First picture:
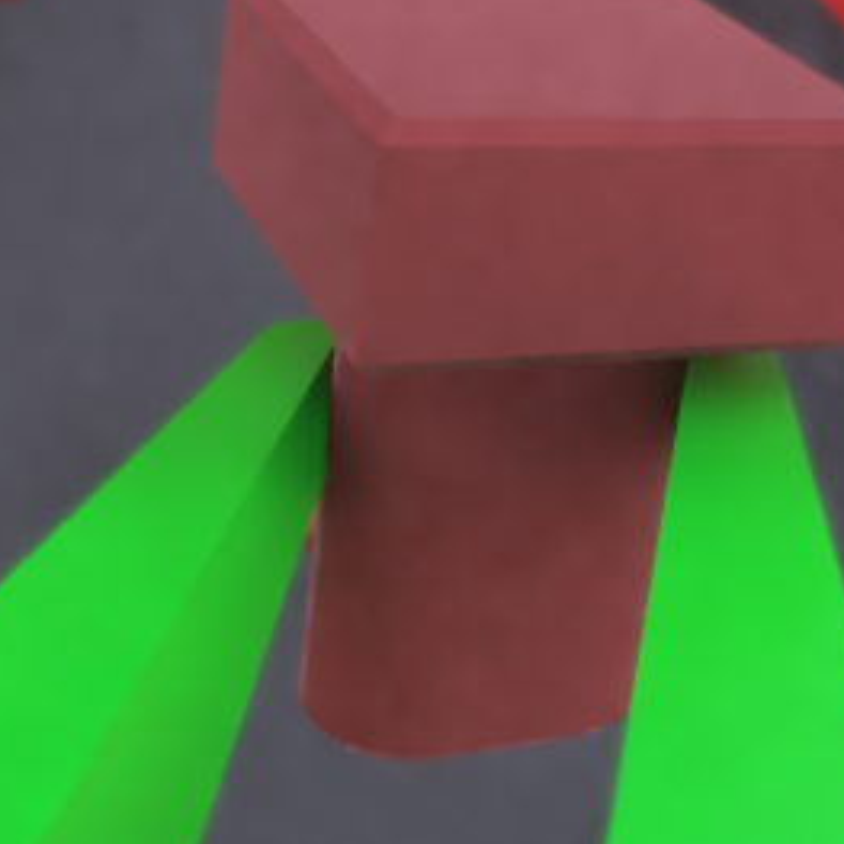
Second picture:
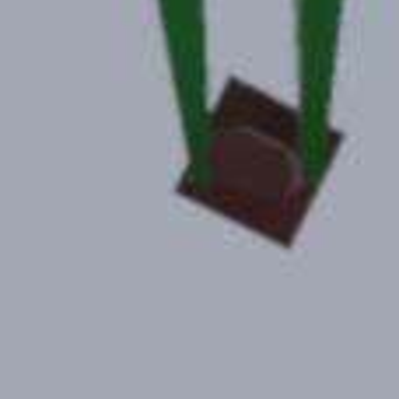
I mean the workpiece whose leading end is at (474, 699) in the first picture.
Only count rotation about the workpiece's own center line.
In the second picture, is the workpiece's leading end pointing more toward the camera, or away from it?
Toward

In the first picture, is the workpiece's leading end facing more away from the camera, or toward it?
Away

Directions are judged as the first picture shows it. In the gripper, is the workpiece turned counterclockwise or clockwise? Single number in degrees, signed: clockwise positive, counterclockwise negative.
-29.0

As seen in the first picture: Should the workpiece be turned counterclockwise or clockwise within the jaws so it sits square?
Clockwise
